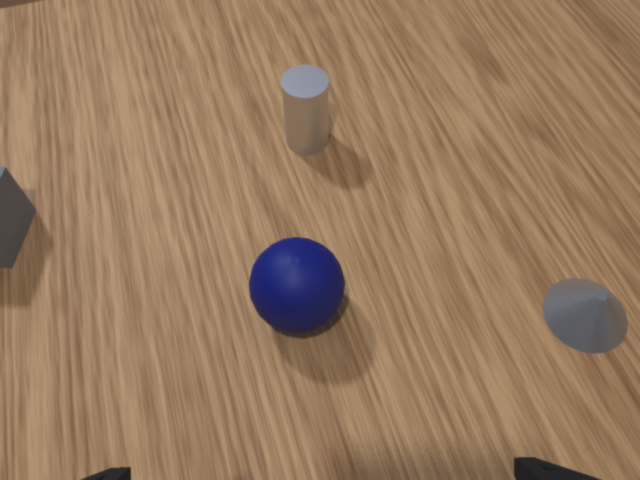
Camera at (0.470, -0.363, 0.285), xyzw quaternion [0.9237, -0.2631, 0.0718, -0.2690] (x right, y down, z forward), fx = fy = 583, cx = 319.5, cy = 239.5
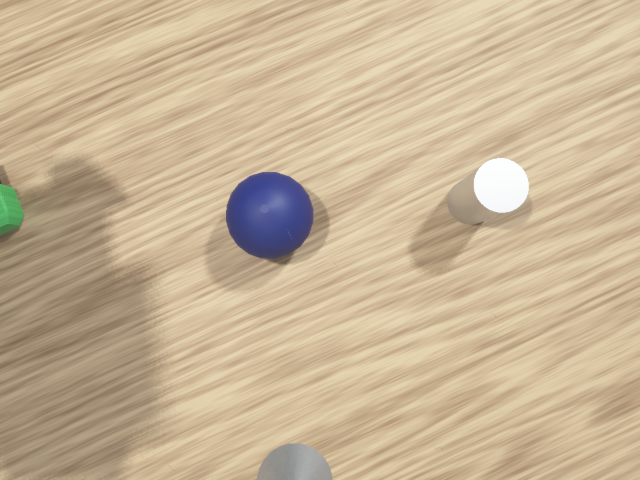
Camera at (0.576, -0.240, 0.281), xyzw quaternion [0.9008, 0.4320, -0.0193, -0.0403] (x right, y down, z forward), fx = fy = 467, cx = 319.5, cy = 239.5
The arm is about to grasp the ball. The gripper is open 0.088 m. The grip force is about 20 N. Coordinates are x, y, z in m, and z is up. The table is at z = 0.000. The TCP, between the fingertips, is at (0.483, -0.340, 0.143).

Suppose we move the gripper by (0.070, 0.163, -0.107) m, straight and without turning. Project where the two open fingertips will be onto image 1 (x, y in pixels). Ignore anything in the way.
(194, 172) and (355, 168)

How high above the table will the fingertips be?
0.037 m

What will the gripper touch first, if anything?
Nothing

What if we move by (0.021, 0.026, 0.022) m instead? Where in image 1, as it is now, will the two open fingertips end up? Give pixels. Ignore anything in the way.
(146, 304) and (530, 295)
